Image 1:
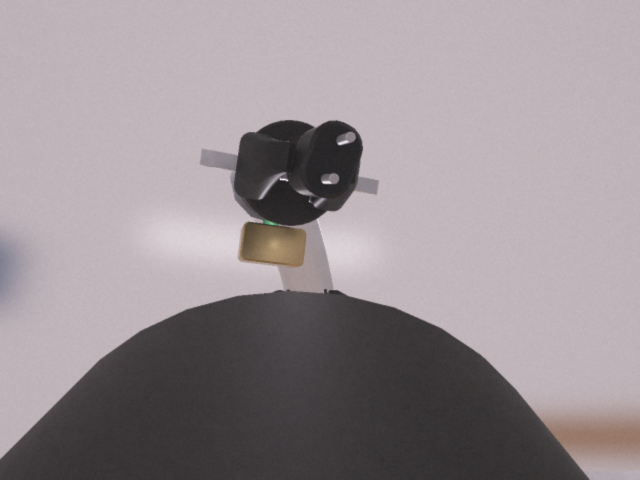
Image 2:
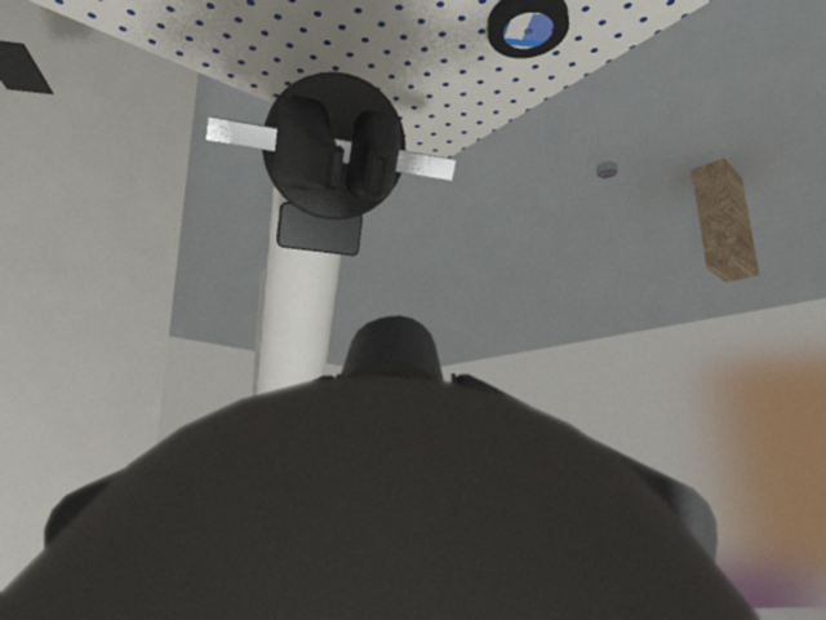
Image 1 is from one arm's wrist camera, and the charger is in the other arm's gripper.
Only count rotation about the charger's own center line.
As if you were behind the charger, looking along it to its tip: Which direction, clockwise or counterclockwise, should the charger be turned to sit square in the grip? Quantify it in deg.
clockwise, 12.9°
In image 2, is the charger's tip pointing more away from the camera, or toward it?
away
